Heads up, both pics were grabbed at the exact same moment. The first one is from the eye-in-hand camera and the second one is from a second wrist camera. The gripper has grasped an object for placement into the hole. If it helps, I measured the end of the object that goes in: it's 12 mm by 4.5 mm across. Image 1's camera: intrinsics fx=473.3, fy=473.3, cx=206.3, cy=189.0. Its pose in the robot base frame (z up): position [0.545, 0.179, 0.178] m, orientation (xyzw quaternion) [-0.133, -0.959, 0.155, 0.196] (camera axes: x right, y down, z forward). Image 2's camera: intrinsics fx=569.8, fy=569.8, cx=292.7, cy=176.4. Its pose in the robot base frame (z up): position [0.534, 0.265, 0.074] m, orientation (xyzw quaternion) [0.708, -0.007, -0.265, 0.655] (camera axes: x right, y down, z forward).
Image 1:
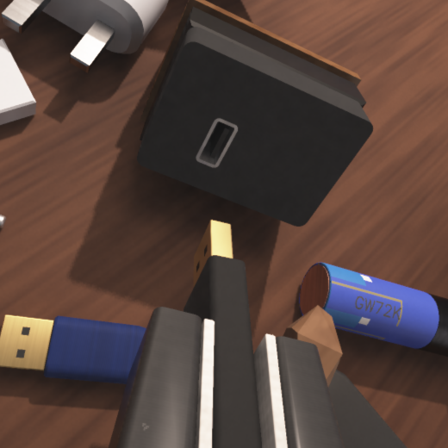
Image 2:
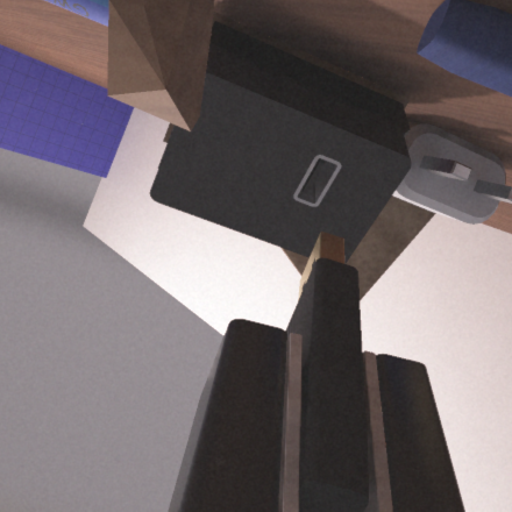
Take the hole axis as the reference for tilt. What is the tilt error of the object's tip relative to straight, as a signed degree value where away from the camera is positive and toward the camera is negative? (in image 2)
+7°
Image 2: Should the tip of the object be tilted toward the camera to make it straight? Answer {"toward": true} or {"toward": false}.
{"toward": true}
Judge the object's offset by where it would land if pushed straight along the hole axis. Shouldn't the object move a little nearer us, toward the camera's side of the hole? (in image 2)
No
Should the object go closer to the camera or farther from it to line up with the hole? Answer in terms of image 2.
Farther
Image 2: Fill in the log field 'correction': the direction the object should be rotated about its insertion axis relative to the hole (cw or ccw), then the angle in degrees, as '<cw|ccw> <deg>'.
cw 6
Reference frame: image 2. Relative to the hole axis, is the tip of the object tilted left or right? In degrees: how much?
right, 2°
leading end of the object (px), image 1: (211, 240)
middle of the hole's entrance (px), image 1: (216, 143)
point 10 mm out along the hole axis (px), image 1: (216, 162)
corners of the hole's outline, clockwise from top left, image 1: (218, 120), (235, 128), (215, 165), (198, 158)
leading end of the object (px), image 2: (321, 260)
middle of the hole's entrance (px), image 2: (317, 181)
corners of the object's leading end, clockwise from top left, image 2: (321, 230), (344, 237), (322, 288), (299, 281)
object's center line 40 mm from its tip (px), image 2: (313, 455)
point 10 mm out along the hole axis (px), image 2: (317, 206)
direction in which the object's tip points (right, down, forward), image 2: [0.07, -0.45, 0.89]
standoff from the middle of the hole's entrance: 34 mm
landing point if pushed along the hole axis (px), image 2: (319, 162)
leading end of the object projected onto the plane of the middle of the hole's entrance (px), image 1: (214, 161)
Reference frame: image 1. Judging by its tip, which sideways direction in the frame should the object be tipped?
Right
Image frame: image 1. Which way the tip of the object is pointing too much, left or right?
It points too much to the left.
